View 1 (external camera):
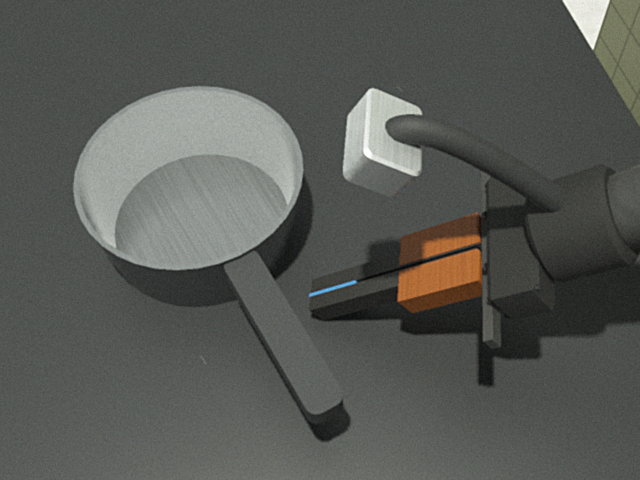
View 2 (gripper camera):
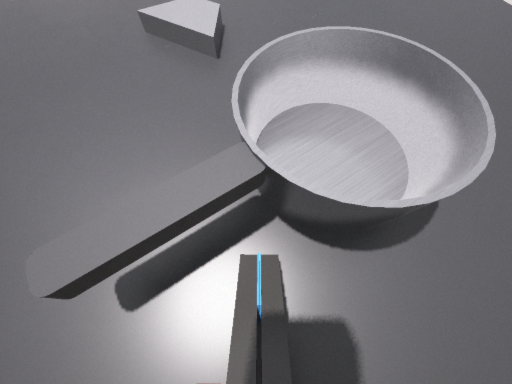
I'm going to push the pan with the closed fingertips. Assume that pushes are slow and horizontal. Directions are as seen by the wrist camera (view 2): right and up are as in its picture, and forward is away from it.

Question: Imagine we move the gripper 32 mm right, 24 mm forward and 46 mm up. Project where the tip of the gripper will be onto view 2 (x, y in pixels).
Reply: (303, 188)

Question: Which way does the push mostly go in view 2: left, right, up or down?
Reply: up

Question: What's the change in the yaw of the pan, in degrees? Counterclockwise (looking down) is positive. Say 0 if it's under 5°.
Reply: 0

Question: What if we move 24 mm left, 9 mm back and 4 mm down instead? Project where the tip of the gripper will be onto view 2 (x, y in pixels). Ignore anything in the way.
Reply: (218, 274)

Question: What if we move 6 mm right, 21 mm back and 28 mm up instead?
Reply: (271, 220)

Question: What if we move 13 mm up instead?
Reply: (259, 241)

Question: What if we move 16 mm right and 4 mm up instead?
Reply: (284, 255)
